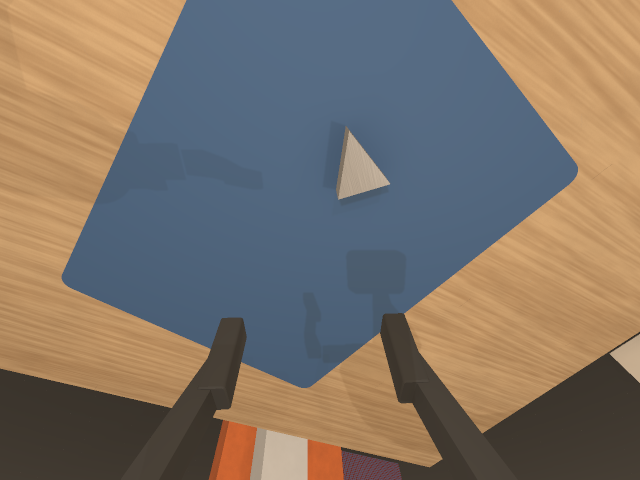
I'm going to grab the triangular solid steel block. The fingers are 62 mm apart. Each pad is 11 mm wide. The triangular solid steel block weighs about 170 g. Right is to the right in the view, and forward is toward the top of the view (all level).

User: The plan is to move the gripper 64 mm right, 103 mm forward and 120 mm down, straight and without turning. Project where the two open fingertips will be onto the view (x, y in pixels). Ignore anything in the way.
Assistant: (361, 63) and (458, 63)

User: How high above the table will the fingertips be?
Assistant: 22 mm

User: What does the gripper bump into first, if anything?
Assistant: Nothing

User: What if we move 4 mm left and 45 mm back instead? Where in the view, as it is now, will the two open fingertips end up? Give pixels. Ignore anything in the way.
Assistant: (249, 386) and (365, 383)

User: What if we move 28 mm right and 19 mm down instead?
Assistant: (306, 297) and (426, 294)

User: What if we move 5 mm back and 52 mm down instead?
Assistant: (262, 268) and (362, 266)

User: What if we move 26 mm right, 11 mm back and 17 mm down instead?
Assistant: (303, 316) and (420, 313)
